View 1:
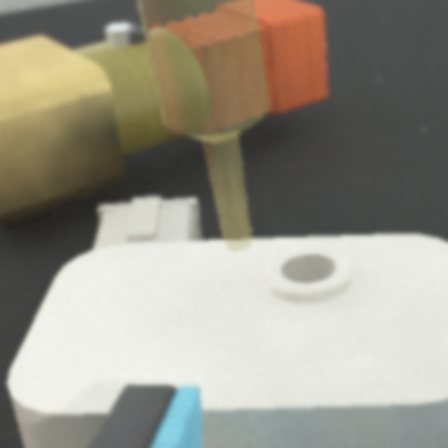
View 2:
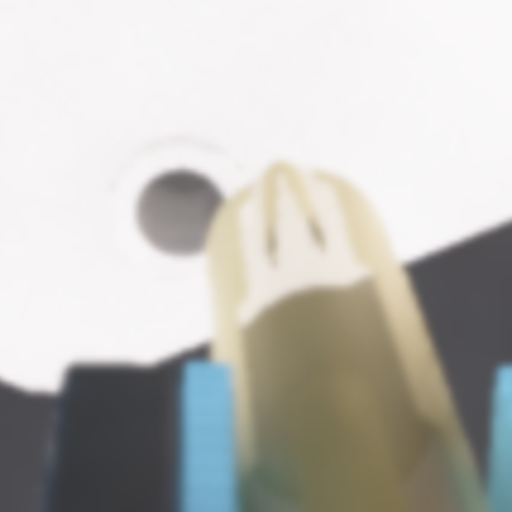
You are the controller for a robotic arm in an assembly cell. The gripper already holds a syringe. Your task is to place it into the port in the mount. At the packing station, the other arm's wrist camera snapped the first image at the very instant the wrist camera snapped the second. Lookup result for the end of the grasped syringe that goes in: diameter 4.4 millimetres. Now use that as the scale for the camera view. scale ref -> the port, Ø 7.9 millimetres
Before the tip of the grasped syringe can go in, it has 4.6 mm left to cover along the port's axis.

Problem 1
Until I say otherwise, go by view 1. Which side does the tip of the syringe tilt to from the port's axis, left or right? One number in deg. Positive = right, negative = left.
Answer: 3
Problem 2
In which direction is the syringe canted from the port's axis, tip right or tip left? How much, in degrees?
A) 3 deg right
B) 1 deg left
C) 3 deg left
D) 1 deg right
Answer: A
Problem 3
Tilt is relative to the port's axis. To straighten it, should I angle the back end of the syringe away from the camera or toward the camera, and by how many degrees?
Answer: Away from the camera, 2 degrees
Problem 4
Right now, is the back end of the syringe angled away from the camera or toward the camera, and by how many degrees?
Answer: Toward the camera, 2 degrees
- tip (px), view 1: (239, 244)
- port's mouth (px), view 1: (308, 268)
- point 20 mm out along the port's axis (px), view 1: (299, 135)
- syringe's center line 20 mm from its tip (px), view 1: (215, 109)
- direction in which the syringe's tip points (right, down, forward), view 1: [0.09, 0.85, 0.52]
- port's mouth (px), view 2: (181, 213)
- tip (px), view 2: (281, 181)
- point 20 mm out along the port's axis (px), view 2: (177, 305)
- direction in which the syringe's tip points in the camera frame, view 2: [-0.01, -0.21, 0.98]
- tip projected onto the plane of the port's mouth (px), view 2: (279, 163)
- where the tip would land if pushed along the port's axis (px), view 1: (242, 273)
